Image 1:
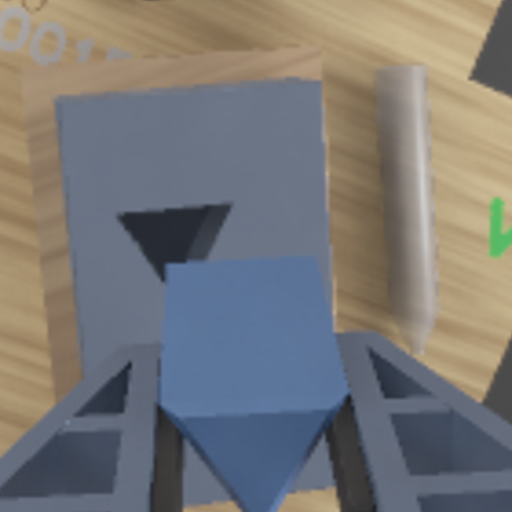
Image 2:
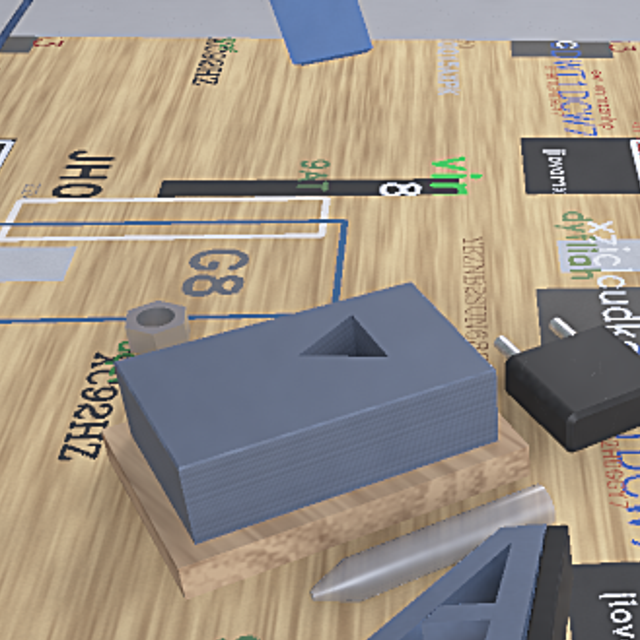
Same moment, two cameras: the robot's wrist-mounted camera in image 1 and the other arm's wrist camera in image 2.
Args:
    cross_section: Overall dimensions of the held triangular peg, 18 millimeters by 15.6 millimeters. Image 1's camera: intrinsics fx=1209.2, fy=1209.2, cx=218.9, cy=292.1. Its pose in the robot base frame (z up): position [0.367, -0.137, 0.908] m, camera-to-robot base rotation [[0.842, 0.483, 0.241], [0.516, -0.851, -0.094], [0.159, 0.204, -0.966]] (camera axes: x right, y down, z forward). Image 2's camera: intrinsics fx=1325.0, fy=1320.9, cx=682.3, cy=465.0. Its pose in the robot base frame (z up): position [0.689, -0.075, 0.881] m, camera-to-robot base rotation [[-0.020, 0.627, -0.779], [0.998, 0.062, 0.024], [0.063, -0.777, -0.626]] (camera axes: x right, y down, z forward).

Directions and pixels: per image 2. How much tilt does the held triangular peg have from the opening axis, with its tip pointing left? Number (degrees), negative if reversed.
-13

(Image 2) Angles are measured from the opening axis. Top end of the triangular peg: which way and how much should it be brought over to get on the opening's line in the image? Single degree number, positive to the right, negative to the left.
13°
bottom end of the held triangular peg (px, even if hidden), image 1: [243, 295]
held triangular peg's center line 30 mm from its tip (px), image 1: [253, 410]
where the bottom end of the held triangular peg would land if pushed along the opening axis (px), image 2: [366, 334]
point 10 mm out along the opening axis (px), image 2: [342, 308]
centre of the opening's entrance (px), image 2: [346, 342]
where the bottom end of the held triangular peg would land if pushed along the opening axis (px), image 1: [170, 211]

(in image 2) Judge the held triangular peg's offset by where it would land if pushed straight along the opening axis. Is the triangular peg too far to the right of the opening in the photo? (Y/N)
Y

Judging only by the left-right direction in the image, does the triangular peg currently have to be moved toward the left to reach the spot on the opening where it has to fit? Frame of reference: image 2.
Yes

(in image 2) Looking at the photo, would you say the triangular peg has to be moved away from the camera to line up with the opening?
No

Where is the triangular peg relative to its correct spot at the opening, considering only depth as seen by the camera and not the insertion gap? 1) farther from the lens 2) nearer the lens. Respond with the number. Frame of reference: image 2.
1
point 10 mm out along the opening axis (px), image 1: [184, 252]
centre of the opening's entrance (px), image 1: [177, 242]
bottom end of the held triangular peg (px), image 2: [337, 52]
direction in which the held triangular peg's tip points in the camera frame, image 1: [-0.02, -0.39, 0.92]

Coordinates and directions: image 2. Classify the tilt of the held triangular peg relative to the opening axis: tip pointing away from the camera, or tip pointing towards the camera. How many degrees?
towards, 5 deg

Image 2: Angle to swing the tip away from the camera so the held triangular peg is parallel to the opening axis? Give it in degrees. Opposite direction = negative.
5
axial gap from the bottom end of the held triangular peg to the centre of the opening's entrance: 74.5 mm
